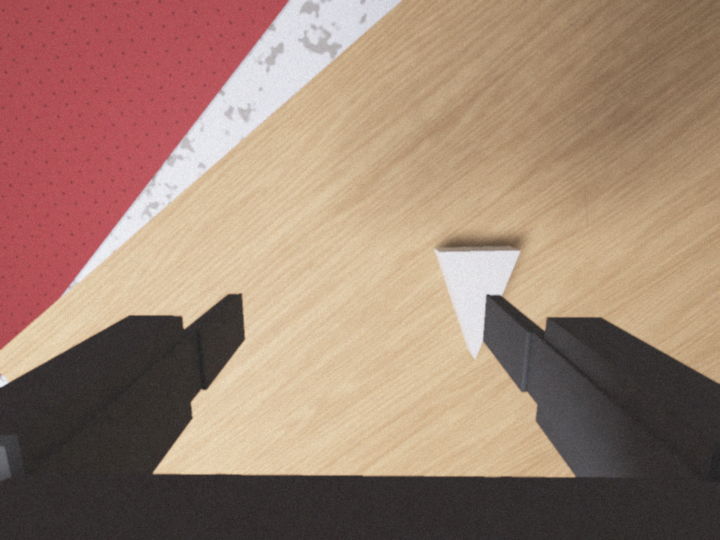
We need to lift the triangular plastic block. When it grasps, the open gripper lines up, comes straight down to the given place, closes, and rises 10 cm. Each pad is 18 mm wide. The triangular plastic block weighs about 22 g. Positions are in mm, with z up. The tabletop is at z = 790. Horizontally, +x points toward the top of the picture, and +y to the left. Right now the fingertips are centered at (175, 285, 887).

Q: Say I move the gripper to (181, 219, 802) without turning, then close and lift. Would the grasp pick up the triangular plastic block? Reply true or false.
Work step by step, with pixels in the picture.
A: Open fingertips: (403, 256) and (556, 257)
Their height above the table: 12 mm
Way in: clear.
The fingers overlap it by 5 mm from their tips.
Width at the pads: 44 mm
Once gripped, the pads press on it head-on.
Weight: about 22 g
Center of mass: (474, 285), 17 mm horizontally from the middle of where it's gripped
The pads can hold that.
Answer: true

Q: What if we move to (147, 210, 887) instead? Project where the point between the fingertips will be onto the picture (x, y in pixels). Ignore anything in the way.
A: (561, 386)

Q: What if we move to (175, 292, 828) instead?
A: (351, 278)

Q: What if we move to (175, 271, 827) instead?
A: (390, 278)

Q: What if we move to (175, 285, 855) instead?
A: (363, 293)

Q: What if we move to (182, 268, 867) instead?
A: (405, 283)

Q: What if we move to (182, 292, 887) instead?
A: (343, 298)

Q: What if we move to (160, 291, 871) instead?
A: (350, 337)
